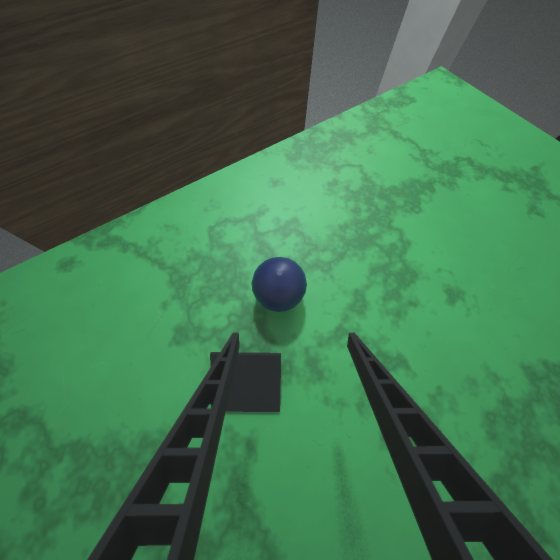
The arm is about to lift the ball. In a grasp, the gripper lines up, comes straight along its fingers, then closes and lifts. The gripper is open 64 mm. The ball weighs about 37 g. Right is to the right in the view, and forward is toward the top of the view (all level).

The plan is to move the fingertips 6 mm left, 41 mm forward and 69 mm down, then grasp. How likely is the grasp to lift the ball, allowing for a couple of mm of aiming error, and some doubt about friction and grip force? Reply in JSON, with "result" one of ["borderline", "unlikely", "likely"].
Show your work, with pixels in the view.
Open fingertips: [246, 306] and [316, 306]
Their height above the table: 13 mm
Way in: clear.
The fingers overlap it by 15 mm from their tips.
They meet a corner or a slope.
That's too steep for friction to hold.
Answer: {"result": "unlikely"}

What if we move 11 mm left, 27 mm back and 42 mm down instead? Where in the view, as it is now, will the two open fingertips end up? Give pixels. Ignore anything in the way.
[229, 387] and [320, 387]

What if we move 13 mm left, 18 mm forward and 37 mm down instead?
[230, 323] and [315, 323]

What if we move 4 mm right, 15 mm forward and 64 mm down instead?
[255, 333] and [329, 333]

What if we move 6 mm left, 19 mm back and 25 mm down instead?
[233, 375] and [331, 374]

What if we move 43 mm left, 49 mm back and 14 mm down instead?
[159, 432] and [274, 431]

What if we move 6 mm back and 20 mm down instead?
[243, 353] and [340, 353]

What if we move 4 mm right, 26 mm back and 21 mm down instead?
[247, 387] and [350, 387]
